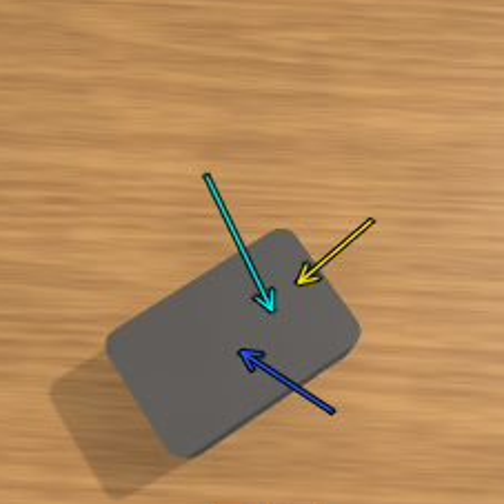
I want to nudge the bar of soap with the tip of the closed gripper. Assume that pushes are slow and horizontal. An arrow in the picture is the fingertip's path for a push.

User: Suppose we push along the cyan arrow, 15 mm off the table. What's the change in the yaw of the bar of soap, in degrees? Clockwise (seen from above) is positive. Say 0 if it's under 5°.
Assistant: 32
